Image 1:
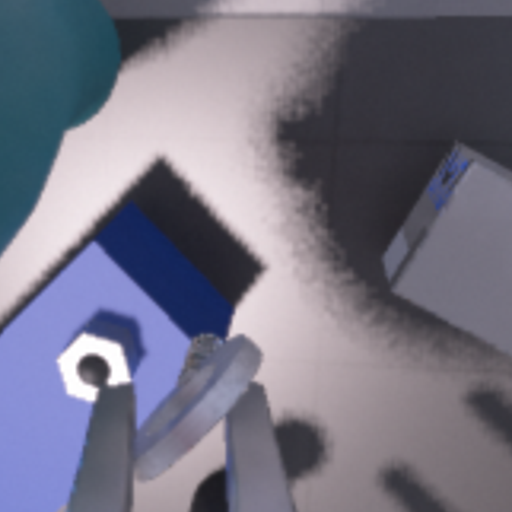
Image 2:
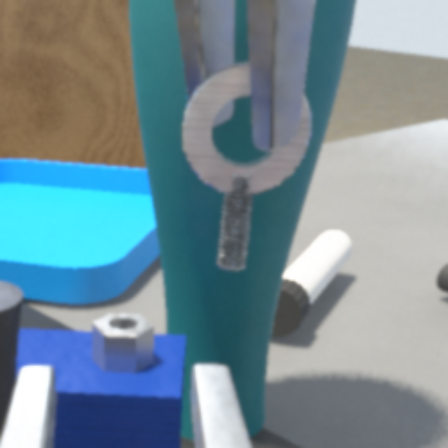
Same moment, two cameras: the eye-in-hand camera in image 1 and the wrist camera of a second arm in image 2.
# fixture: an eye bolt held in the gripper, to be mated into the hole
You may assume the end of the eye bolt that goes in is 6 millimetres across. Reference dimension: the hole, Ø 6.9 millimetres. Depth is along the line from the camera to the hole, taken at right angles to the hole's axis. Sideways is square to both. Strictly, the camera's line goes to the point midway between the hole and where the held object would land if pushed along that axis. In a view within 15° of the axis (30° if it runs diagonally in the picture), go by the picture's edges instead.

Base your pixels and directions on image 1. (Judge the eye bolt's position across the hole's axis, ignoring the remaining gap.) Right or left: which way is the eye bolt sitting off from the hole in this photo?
right
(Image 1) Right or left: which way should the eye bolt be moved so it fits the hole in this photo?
left
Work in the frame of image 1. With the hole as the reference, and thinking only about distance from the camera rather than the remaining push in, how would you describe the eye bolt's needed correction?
Further from the camera
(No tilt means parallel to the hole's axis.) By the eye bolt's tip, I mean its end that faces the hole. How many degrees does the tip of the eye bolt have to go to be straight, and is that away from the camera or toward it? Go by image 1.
2°, toward the camera
